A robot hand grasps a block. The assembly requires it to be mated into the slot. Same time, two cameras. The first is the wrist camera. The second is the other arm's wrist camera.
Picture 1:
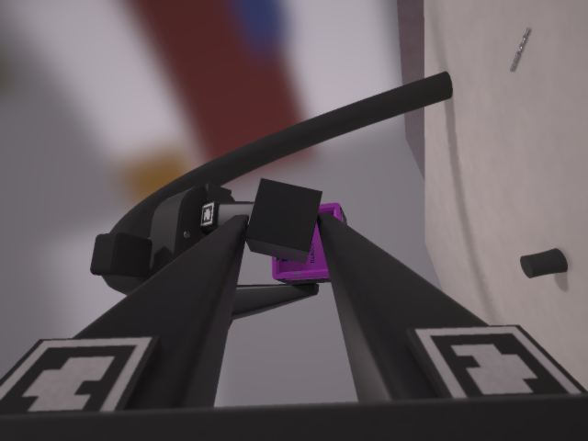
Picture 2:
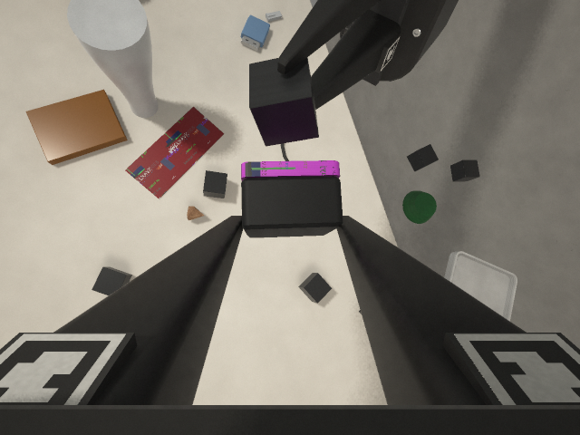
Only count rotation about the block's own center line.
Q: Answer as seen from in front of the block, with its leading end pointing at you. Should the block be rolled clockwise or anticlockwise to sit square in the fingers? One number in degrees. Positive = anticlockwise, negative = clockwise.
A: -14

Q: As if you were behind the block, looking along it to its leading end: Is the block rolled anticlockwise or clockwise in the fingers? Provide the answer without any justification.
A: clockwise

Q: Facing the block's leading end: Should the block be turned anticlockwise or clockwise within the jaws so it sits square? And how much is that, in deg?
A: clockwise, 14°

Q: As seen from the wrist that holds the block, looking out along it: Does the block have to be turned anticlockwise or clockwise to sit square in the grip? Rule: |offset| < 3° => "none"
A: anticlockwise
